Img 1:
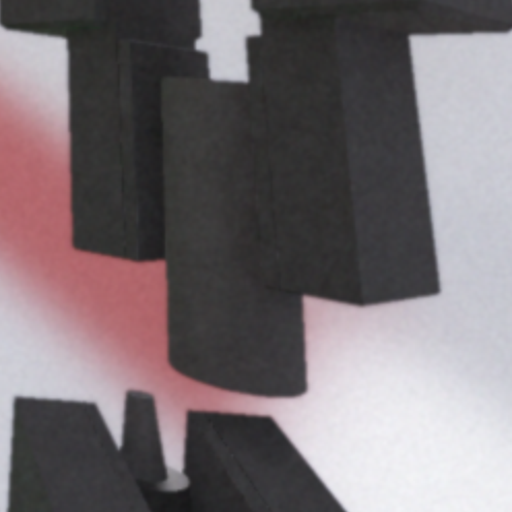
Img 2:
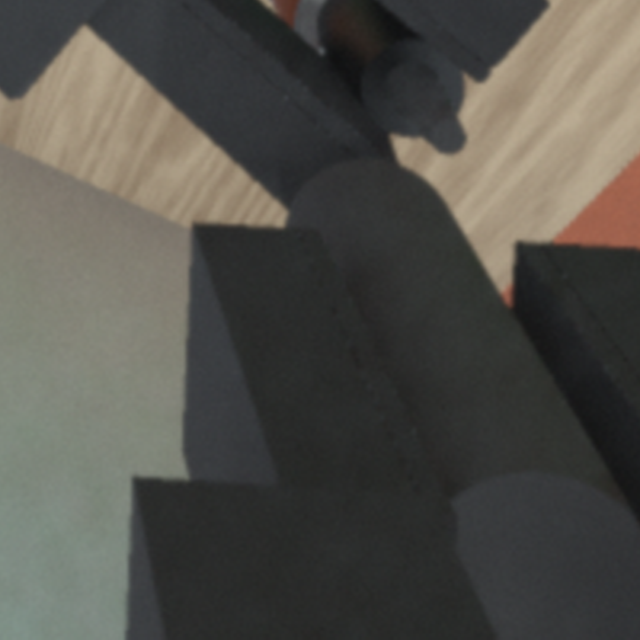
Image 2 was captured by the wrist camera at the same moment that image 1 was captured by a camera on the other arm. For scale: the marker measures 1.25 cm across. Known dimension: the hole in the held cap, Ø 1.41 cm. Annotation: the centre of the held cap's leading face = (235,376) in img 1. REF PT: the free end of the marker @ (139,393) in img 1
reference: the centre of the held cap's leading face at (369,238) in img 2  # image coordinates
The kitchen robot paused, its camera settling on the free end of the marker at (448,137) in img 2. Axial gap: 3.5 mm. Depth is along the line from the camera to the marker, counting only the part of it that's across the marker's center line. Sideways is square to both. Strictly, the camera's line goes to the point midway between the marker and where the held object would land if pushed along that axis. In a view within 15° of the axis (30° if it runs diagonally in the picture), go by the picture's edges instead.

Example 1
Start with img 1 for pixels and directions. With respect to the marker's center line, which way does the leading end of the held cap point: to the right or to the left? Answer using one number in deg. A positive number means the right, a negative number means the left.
-2

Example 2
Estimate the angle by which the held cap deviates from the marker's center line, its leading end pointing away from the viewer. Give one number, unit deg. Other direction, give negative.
1
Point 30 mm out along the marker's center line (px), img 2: (598,345)
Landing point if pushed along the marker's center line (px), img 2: (357,216)
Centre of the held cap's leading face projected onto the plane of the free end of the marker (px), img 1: (237,405)
